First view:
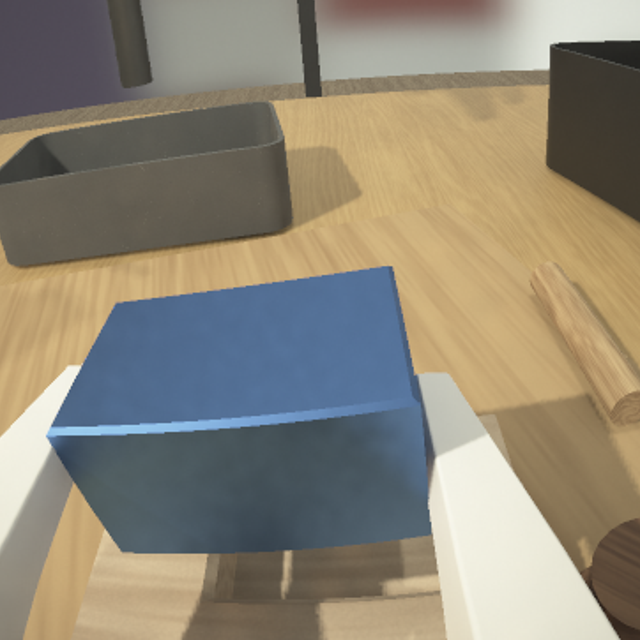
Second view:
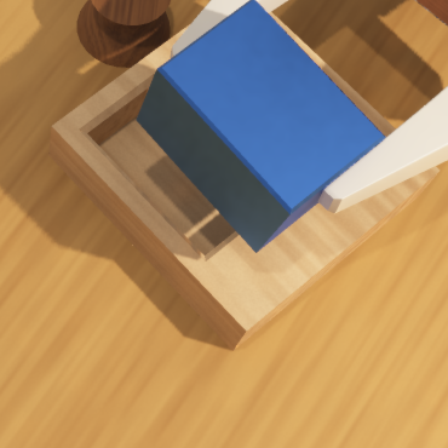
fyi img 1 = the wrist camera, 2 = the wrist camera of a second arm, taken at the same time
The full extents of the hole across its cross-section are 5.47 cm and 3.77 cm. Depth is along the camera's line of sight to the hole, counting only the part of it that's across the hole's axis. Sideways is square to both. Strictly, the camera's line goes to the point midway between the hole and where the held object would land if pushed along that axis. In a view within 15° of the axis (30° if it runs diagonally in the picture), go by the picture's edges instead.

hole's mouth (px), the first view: (353, 515)
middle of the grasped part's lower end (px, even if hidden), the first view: (276, 475)
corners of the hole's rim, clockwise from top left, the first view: (233, 455), (467, 440), (501, 577), (211, 593)
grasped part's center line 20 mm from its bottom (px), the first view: (249, 398)
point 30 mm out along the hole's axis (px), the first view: (345, 416)
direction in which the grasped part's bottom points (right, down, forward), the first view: [0.17, 0.90, 0.41]
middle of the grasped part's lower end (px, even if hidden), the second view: (238, 152)
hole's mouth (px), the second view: (190, 156)
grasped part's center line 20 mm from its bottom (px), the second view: (259, 121)
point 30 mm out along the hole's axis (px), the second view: (208, 104)
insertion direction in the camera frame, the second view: [-0.01, 0.31, 0.95]
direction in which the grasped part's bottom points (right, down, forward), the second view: [-0.06, 0.25, 0.97]
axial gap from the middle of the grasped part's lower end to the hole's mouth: 17.8 mm
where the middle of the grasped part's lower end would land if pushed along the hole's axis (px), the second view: (226, 180)
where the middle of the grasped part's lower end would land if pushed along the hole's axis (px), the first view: (287, 528)
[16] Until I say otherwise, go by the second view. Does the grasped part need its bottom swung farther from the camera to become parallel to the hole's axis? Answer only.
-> no
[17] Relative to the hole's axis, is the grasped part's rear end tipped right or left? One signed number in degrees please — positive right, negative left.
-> 4
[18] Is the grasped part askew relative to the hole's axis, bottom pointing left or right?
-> left
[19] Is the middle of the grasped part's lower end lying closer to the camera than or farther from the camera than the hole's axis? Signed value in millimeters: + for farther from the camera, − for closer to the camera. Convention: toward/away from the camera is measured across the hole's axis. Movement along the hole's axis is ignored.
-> -3.8
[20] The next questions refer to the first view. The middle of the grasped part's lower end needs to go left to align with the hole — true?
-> no
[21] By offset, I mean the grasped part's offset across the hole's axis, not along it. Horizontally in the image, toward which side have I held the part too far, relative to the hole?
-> The left.
